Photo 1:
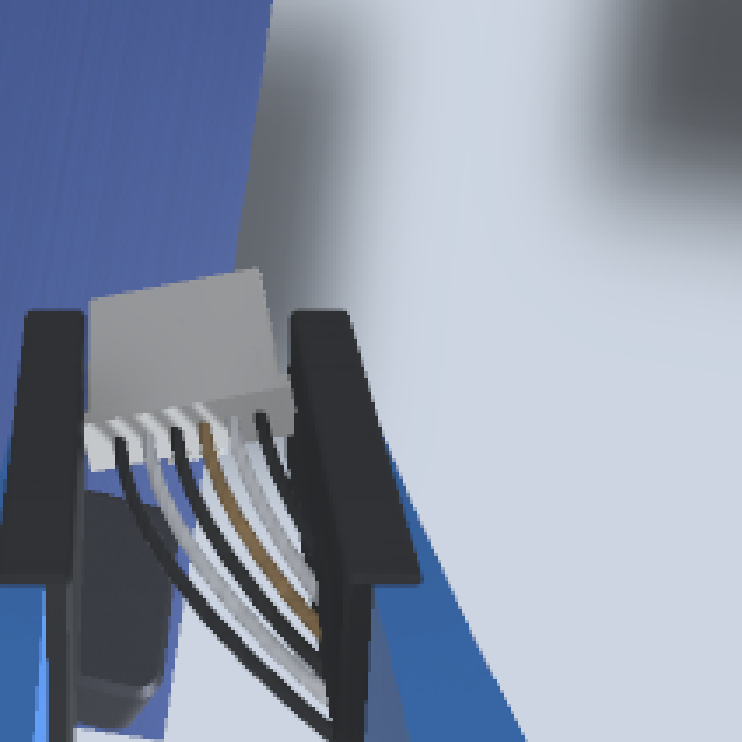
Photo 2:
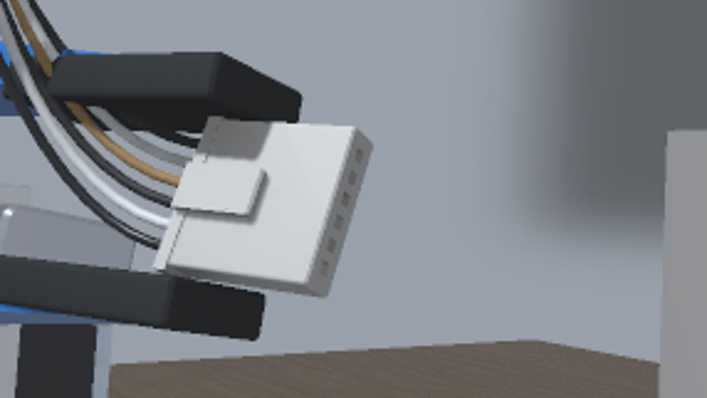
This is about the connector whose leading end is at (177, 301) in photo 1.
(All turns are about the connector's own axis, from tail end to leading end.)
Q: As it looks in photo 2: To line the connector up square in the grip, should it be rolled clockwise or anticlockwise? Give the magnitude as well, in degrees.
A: anticlockwise, 12°
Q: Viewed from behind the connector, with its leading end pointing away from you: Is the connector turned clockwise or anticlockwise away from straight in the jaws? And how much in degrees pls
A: anticlockwise, 12°
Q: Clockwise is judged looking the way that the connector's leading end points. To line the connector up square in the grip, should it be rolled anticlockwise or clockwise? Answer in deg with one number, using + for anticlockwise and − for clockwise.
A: -12
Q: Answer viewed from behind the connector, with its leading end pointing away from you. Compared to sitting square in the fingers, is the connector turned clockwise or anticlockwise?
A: anticlockwise
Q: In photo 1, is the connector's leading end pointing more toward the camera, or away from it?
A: away
